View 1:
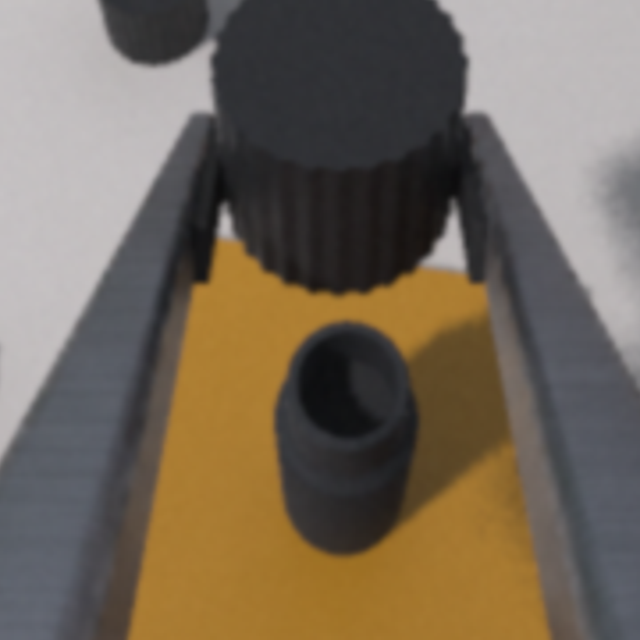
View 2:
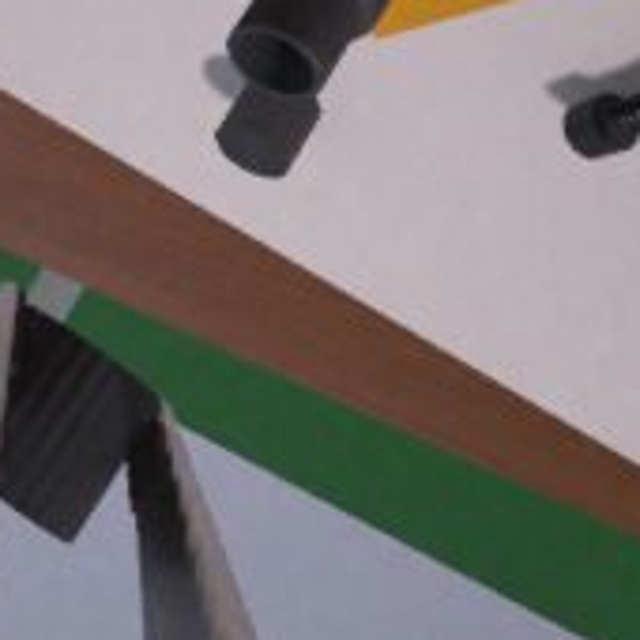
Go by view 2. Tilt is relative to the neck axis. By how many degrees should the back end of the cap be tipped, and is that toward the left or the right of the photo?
2°, toward the right.

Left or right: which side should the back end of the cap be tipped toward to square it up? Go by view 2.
Right

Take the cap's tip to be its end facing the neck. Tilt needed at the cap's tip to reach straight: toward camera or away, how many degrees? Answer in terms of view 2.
Away, 7°

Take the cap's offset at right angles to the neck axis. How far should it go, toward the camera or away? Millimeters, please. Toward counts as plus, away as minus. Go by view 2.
+4 mm
